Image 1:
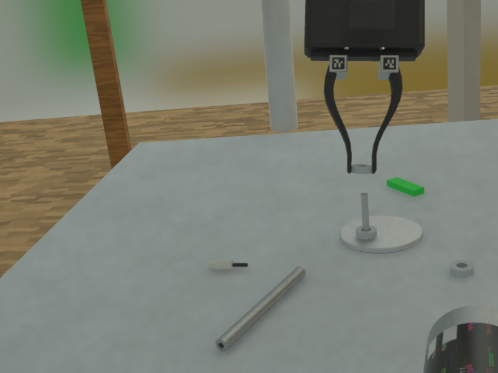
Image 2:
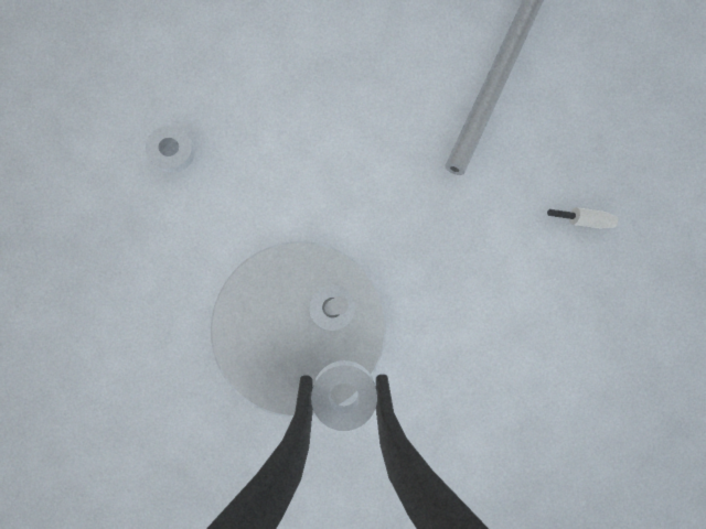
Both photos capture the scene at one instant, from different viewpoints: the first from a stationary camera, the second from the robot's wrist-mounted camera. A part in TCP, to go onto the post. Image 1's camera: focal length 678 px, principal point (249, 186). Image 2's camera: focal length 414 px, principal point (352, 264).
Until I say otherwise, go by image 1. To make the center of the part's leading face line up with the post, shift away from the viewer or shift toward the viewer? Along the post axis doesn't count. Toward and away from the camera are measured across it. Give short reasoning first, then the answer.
Leading end at (361, 172), post at (364, 193)
Gap along the axis ≈ 12.0 mm
Pushed straight on, it lands at (362, 183)
Its miss has a component of 10.1 px away from the viewer
Scale that way ≈ 0.37 px/mm
Offset = 10.1 / 0.37 = 27.3 mm
Answer: Toward
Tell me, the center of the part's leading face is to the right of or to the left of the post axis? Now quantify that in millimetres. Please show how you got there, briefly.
Leading end at (361, 172), post at (364, 193)
Gap along the axis ≈ 12.0 mm
Pushed straight on, it lands at (362, 183)
Its miss has a component of 1.6 px to the left
Scale that way ≈ 1.07 px/mm
Offset = 1.6 / 1.07 = 1.5 mm
Answer: 1.5 mm left
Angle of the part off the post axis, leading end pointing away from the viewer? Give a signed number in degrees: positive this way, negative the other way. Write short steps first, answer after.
If it were straight, the part would be seen about 71° from end-on
It's seen about 79° from end-on
Its tail end leans 79 - 71 = 8° away from the viewer, so its leading end points toward the viewer
Answer: -8
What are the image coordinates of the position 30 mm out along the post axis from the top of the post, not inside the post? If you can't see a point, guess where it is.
(362, 163)
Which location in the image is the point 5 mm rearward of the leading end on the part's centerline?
(361, 167)
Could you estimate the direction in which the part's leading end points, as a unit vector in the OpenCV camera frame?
[0.00, 0.98, 0.21]
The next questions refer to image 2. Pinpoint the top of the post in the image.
(339, 305)
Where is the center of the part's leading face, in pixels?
(344, 391)
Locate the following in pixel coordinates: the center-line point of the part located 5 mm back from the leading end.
(344, 396)
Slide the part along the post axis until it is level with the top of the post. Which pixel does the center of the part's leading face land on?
(340, 385)
